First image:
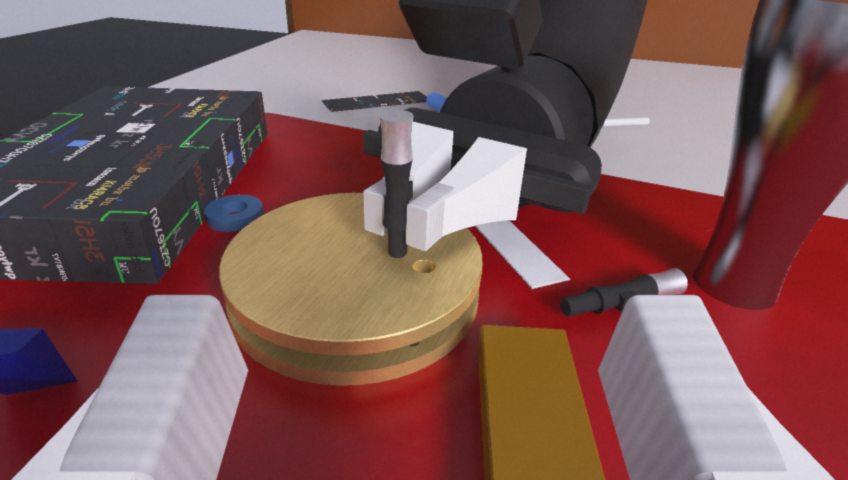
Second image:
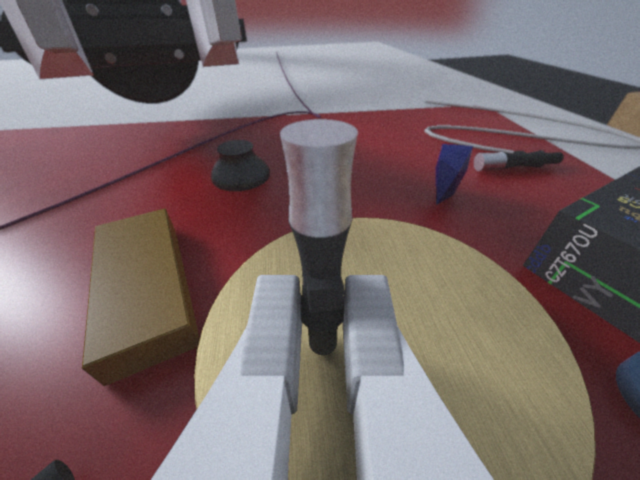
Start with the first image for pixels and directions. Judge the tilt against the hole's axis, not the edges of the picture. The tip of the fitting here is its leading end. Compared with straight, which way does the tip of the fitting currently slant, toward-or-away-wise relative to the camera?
Away from the camera

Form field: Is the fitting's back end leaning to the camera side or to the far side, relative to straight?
The back end leans 2.3° to the camera side.

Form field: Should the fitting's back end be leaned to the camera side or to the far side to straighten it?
The back end should be leaned 2.3° to the far side.

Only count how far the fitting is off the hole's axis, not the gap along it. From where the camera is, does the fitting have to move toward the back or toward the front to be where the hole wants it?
front

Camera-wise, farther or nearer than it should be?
Farther

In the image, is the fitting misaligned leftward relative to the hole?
Yes
